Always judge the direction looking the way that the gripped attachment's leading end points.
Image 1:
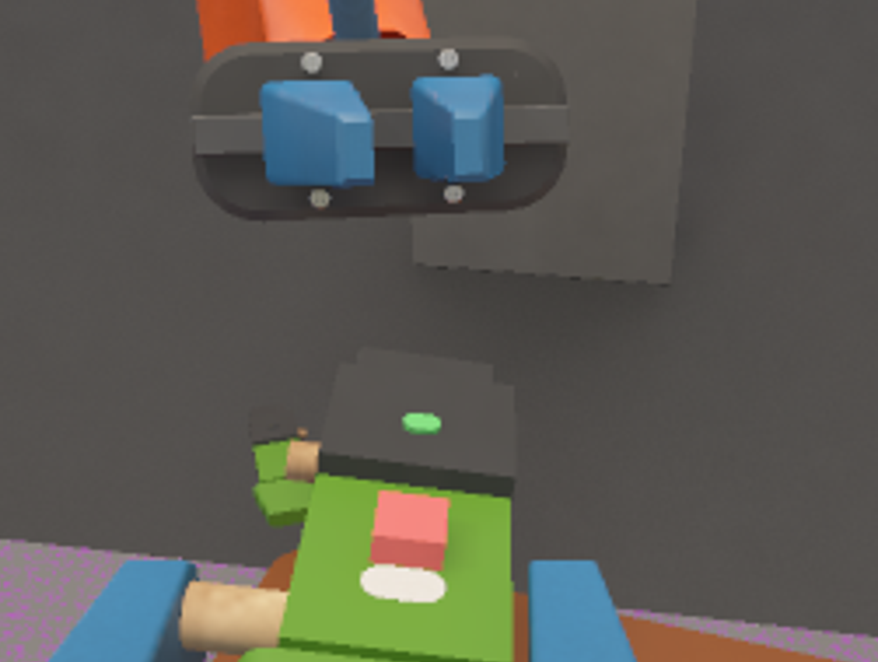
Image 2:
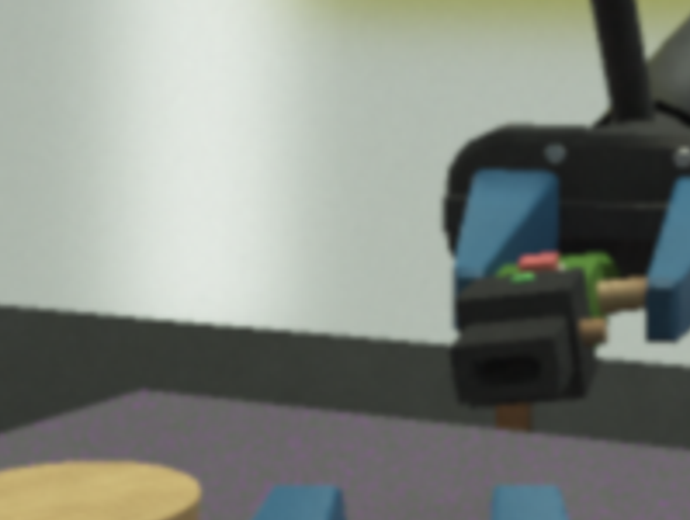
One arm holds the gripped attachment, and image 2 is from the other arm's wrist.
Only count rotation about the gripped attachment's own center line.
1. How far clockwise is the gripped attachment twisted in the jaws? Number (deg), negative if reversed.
9
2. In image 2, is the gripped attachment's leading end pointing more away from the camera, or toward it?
Toward
